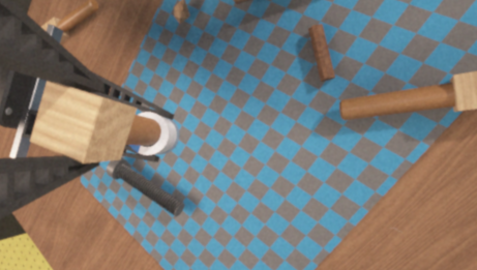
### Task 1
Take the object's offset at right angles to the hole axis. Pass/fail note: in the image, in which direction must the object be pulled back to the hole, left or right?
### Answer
Left
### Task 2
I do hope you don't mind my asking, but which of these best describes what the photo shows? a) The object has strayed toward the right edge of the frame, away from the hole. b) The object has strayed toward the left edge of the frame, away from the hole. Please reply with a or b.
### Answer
a
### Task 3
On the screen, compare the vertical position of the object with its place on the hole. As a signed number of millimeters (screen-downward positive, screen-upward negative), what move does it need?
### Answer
+1.0 mm
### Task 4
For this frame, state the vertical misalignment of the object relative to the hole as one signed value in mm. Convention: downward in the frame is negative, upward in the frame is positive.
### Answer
+1.0 mm
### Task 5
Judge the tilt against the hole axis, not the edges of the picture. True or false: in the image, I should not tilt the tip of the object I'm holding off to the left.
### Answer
False
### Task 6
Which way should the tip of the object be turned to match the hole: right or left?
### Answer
Left
